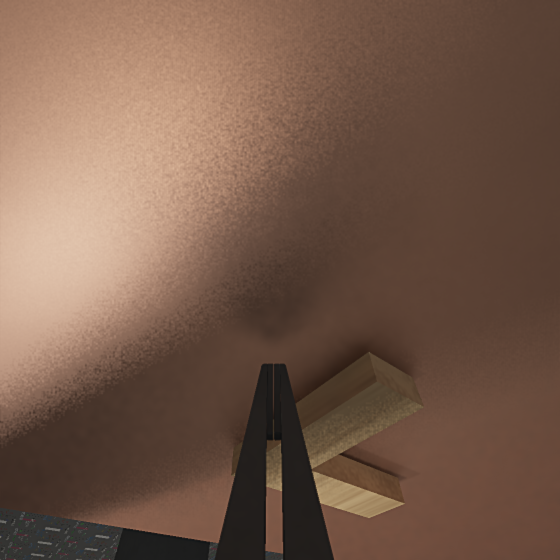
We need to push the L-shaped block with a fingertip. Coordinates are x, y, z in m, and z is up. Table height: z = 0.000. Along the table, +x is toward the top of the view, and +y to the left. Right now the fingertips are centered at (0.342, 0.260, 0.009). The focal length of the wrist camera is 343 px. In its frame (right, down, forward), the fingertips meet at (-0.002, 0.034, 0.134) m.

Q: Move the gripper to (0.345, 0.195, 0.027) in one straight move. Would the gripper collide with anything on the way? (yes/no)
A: no
